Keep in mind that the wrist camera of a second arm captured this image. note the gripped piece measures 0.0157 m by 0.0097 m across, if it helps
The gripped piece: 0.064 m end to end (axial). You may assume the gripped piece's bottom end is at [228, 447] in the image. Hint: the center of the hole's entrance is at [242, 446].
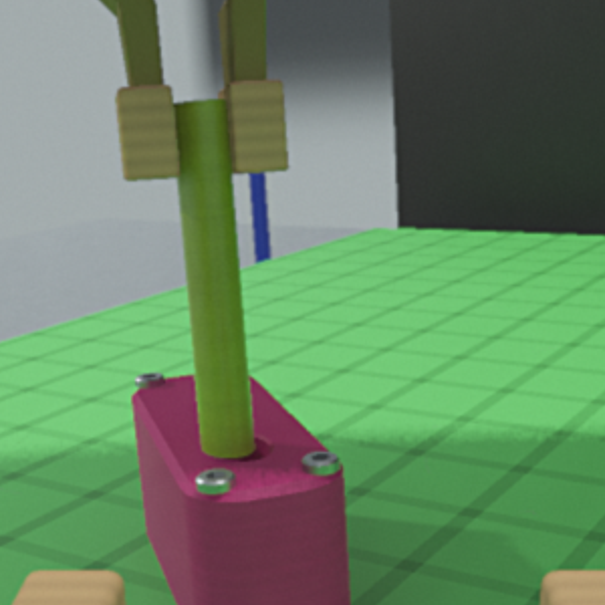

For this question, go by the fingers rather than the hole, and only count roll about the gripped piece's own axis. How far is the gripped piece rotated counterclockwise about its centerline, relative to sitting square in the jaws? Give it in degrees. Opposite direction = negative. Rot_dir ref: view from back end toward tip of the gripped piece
8
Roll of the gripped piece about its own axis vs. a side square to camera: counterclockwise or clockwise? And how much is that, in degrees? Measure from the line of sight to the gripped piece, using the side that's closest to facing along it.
Counterclockwise, 13°
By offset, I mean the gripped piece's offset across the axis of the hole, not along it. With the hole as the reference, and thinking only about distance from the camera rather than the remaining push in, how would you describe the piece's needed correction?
Further from the camera
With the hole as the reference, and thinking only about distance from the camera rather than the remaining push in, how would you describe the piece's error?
Closer to the camera than the target
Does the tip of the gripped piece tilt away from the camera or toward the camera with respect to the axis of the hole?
Toward
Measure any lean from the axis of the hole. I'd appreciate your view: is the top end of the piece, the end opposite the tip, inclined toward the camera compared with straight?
No
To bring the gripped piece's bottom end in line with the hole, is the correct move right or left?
Right
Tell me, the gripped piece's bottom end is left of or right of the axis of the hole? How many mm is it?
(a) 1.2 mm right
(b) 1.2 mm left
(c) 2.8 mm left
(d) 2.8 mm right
c
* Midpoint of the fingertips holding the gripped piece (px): [203, 175]
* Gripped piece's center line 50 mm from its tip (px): [204, 180]
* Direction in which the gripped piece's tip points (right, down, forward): [0.06, 0.97, 0.22]
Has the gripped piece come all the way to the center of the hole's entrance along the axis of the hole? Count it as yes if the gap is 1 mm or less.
Yes
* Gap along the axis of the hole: 0.7 mm
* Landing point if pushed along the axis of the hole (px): [228, 451]
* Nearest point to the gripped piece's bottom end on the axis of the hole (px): [242, 442]
